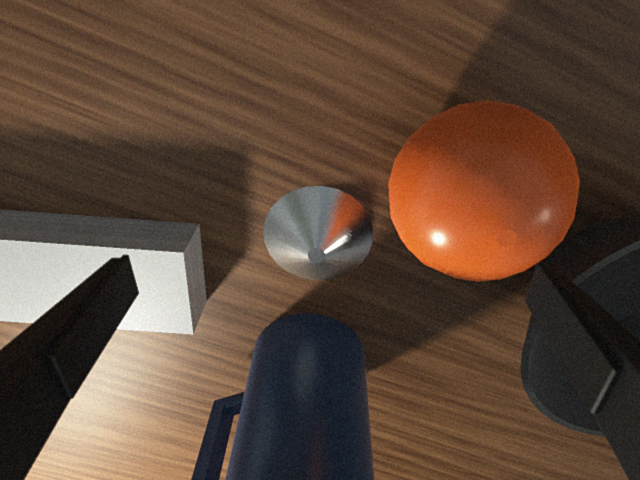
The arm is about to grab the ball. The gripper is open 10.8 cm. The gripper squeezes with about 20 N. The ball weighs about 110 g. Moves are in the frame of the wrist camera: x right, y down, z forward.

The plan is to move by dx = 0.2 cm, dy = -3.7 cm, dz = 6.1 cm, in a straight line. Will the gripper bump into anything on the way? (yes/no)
yes

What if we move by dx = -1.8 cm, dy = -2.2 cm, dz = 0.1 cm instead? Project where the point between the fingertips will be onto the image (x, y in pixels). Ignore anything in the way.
(266, 198)

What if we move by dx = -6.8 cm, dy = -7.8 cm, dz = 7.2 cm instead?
(172, 86)
